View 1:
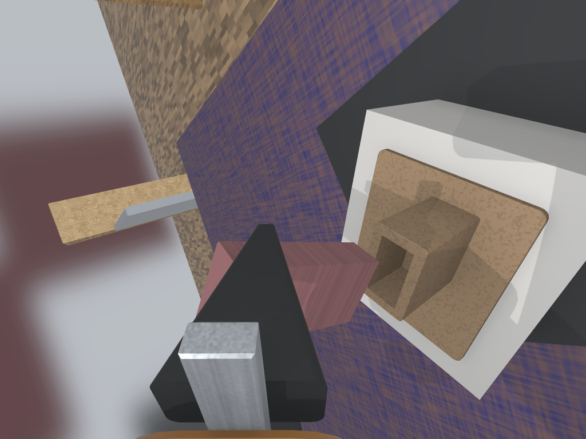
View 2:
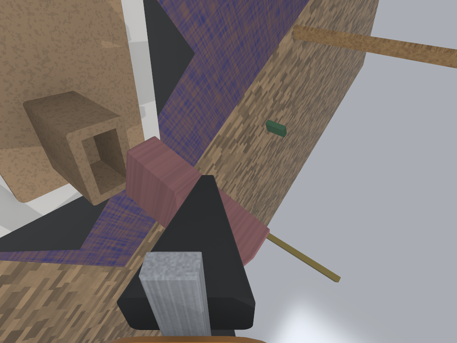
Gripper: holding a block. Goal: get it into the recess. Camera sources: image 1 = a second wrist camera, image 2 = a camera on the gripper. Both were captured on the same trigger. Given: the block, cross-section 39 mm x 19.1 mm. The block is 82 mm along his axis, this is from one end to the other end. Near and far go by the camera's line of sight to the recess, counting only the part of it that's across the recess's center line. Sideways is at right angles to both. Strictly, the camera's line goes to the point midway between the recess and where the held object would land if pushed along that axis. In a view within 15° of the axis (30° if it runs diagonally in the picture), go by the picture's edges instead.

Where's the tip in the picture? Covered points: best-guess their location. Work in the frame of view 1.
[352, 281]

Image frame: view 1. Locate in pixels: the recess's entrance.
[388, 273]

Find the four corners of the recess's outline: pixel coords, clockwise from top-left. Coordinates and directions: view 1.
[382, 235], [414, 255], [394, 309], [367, 288]

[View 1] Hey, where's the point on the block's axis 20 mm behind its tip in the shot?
[327, 284]

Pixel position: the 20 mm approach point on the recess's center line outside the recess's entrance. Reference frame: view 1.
[364, 287]

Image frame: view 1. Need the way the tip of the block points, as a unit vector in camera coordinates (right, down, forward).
[0.77, 0.05, 0.63]

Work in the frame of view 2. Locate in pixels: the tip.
[138, 165]

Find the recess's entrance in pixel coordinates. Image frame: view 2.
[107, 163]

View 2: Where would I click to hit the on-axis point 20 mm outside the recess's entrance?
[127, 177]

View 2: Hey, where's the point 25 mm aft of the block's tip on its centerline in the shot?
[169, 191]

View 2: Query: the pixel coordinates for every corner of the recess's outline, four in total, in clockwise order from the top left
[81, 140], [115, 128], [128, 180], [100, 195]

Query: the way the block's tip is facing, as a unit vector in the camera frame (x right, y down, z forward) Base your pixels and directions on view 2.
[-0.77, -0.61, 0.16]

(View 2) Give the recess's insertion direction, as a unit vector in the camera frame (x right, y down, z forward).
[-0.79, -0.42, 0.46]

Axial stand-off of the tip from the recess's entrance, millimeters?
19.1 mm

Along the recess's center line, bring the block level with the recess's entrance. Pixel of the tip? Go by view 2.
[119, 152]

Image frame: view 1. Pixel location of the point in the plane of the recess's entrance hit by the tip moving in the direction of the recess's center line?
[374, 268]

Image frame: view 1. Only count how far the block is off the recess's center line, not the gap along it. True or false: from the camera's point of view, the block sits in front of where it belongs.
False

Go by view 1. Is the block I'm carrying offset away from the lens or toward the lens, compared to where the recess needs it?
It's offset away from the lens.

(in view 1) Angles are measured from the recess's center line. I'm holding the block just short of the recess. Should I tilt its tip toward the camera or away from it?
Toward the camera.

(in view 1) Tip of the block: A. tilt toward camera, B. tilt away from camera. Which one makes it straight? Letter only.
A

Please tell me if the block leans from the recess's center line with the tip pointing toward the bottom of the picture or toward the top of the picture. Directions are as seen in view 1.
Down

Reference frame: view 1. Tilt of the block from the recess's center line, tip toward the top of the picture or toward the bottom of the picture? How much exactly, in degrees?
15° down

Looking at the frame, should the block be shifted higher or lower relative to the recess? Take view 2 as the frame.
Lower

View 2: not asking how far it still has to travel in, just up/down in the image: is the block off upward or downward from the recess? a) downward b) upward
b
